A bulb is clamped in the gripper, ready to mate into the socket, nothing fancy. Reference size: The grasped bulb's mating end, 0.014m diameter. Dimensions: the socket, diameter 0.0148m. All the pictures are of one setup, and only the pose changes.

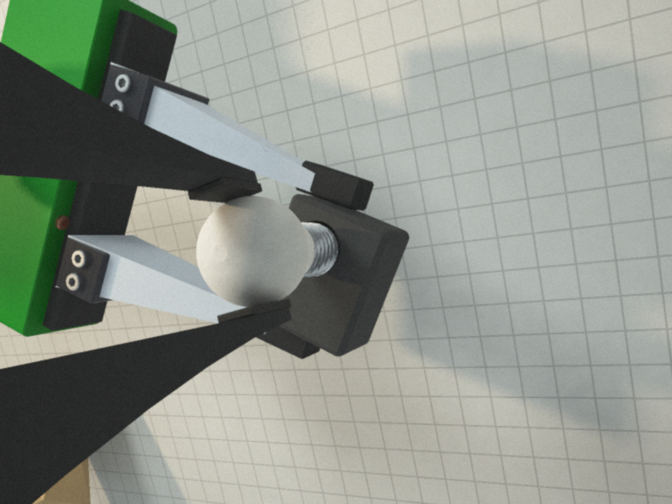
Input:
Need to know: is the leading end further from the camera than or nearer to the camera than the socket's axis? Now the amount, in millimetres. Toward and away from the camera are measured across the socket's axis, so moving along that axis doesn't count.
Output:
2 mm nearer

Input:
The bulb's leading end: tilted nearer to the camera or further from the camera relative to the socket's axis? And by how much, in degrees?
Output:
2° nearer
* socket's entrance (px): (315, 248)
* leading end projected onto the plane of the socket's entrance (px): (320, 249)

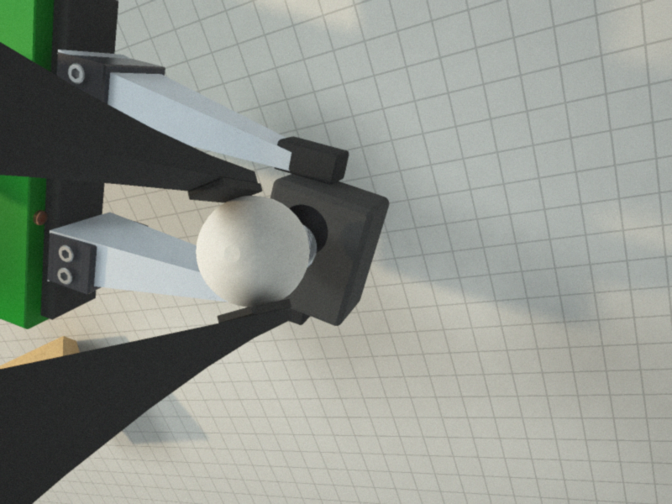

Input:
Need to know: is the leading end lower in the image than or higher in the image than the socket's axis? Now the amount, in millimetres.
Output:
2 mm lower

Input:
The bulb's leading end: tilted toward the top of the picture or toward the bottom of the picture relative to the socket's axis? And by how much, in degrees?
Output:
13° down
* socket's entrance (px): (303, 230)
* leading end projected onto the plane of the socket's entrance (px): (306, 238)

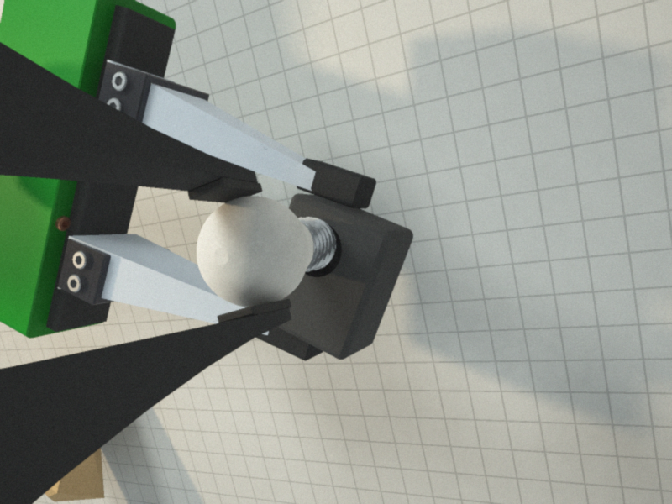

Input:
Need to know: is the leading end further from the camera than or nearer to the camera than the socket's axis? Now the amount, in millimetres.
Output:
0 mm

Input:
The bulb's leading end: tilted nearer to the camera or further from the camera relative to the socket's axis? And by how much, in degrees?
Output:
0°
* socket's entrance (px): (315, 249)
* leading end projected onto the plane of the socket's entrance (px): (313, 243)

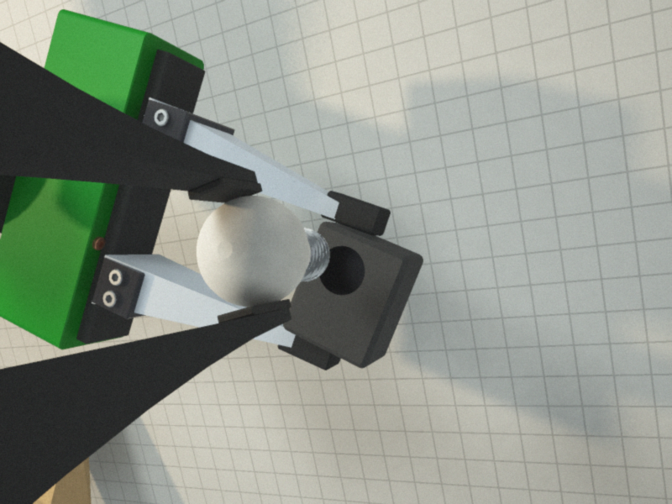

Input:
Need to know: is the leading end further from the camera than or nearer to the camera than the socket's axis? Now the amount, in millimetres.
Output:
1 mm further

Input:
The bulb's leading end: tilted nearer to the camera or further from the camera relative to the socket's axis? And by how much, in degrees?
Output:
1° further
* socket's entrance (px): (341, 270)
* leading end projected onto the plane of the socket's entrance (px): (337, 254)

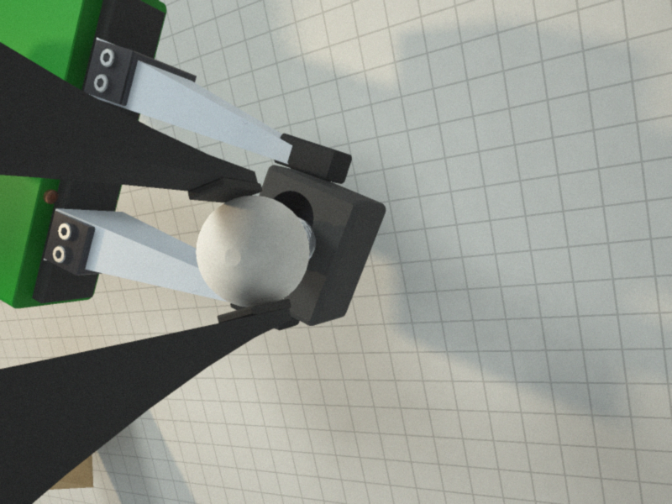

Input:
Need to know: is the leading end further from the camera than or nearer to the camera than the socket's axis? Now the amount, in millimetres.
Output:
2 mm nearer

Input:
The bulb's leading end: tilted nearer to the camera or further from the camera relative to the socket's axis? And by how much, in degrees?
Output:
13° further
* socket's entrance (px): (289, 218)
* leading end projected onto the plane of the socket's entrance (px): (296, 241)

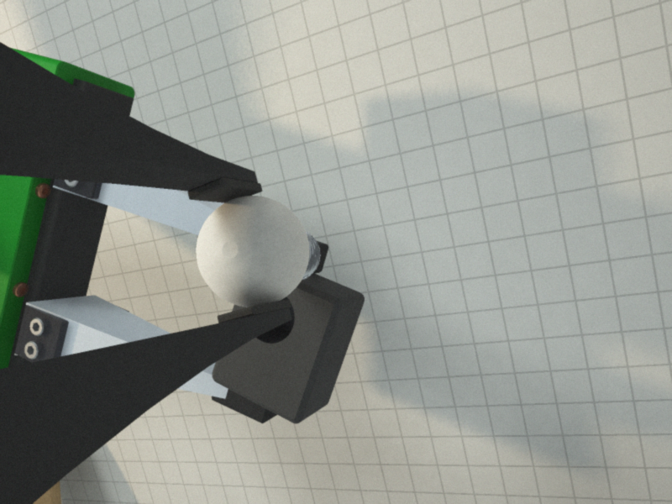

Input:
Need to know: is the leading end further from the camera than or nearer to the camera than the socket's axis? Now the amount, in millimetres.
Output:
11 mm nearer

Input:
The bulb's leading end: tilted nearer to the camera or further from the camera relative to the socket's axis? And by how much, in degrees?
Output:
7° further
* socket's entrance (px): (269, 316)
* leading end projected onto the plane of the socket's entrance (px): (297, 254)

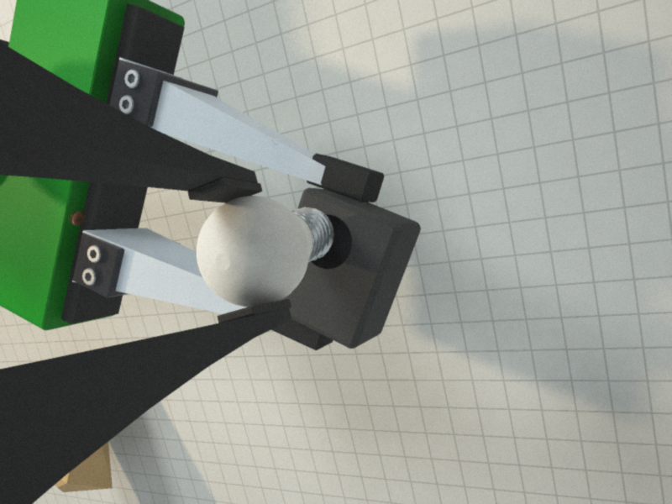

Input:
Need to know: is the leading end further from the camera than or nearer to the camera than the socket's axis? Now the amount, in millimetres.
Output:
2 mm further

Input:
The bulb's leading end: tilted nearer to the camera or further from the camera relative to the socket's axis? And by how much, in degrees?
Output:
1° further
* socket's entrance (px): (326, 241)
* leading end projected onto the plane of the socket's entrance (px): (320, 232)

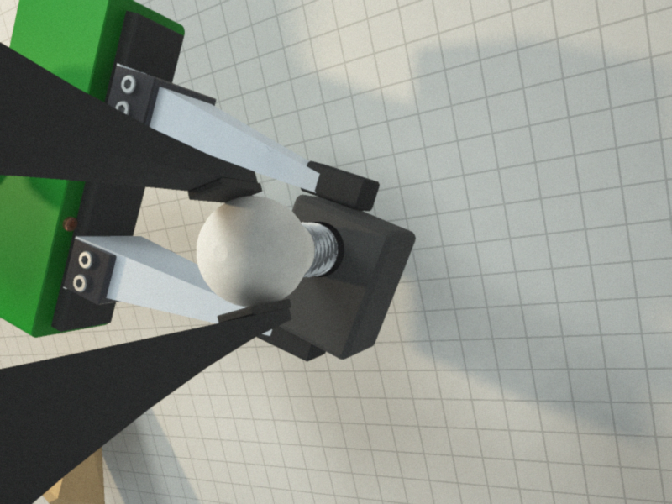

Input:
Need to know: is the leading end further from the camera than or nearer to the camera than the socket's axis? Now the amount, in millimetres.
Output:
0 mm

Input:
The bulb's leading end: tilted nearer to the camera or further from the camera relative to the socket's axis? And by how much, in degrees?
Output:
0°
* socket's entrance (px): (318, 249)
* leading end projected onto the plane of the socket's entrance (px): (318, 249)
